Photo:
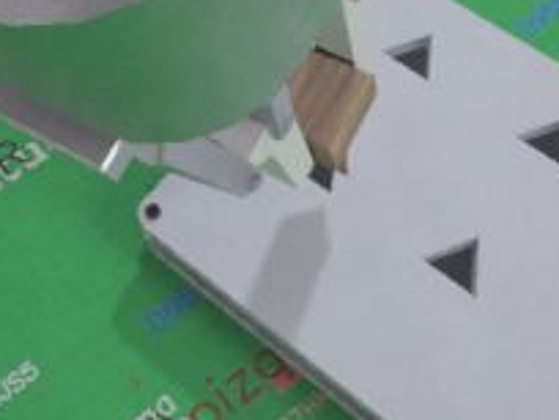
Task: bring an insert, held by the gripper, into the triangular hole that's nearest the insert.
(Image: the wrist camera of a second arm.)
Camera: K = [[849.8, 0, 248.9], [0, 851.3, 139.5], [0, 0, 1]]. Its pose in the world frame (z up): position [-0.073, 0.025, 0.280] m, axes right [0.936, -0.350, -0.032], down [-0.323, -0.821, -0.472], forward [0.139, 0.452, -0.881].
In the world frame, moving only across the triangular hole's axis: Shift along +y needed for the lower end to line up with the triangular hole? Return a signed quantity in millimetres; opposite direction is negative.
4
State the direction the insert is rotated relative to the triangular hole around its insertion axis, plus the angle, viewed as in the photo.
counterclockwise, 9°
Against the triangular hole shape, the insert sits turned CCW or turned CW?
CCW
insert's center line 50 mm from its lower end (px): (311, 95)
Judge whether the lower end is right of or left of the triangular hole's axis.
right
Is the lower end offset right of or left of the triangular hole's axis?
right
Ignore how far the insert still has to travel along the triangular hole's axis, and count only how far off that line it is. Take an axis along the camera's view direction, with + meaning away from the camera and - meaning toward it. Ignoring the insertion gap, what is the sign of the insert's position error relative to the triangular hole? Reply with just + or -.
-
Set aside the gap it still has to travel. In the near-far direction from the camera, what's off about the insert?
It's too near the camera.
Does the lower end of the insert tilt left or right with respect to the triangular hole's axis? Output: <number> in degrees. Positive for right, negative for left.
8
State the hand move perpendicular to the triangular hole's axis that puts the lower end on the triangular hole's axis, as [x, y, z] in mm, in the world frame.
[-2.5, 4.2, 0.0]
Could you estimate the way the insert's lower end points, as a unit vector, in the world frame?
[0.21, 0.10, -0.97]
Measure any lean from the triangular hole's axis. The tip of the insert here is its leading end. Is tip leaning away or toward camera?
away
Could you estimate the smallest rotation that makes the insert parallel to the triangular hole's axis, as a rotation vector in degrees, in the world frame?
[-6, 12, 0]
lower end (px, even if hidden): (331, 151)
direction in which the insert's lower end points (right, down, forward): [0.19, 0.31, 0.93]
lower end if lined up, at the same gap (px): (319, 143)
